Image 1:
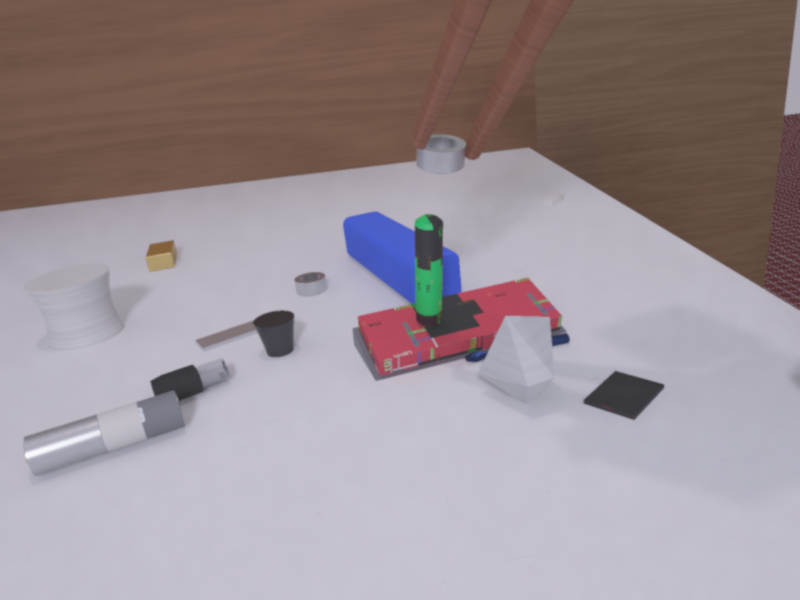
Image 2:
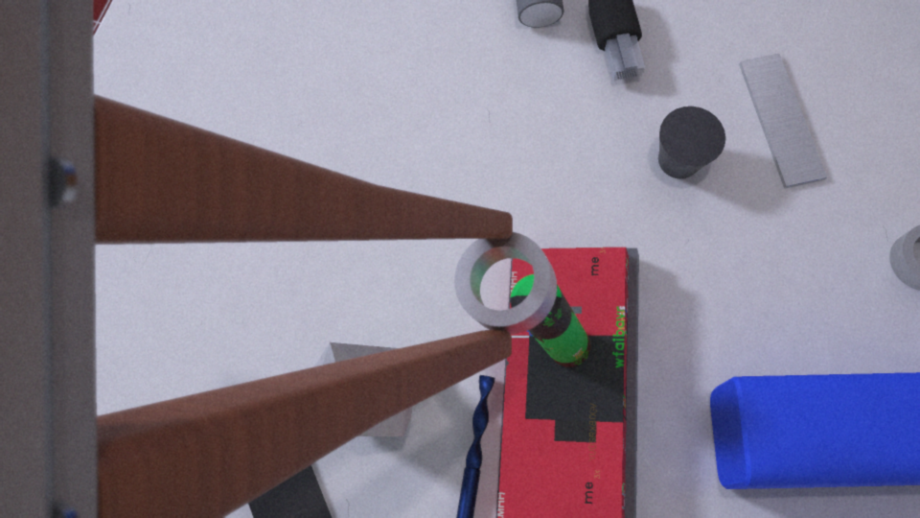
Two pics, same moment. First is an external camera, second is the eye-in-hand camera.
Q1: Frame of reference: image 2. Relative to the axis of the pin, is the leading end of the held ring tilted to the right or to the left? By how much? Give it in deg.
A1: left, 1°
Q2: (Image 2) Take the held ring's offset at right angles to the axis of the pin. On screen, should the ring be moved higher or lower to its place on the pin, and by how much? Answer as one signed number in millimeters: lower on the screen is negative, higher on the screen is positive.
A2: +5.7 mm
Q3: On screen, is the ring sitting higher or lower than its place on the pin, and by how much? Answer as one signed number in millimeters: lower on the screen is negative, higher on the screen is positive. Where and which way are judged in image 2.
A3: -5.7 mm
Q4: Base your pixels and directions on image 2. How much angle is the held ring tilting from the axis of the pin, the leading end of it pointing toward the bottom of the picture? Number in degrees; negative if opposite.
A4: -3
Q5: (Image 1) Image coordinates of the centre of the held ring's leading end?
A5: [440, 164]
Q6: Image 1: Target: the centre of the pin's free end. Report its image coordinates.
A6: [428, 219]
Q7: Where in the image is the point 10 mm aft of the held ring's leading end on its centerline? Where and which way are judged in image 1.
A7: [441, 143]
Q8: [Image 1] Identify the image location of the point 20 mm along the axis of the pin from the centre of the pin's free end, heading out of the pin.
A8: [428, 182]
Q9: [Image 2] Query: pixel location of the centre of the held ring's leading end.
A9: [510, 288]
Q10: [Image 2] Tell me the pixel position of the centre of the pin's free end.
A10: [534, 296]
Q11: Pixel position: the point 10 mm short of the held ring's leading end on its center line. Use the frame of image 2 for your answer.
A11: [501, 278]
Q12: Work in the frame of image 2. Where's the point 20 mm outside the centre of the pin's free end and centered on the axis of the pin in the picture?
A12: [518, 275]
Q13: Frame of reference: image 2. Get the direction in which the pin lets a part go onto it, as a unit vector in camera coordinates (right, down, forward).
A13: [0.27, 0.31, 0.91]
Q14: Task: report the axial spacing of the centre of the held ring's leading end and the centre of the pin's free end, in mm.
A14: 28.0 mm
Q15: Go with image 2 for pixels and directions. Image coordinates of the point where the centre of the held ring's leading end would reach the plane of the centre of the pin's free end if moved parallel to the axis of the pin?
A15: [533, 317]
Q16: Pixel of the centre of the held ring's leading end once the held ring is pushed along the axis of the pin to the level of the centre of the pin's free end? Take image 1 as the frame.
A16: [439, 217]
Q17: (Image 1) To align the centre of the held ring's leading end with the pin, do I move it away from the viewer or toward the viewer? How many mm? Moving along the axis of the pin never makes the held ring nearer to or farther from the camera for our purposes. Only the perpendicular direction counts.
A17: toward, 2.1 mm
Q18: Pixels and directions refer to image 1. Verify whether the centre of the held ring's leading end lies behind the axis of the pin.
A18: yes
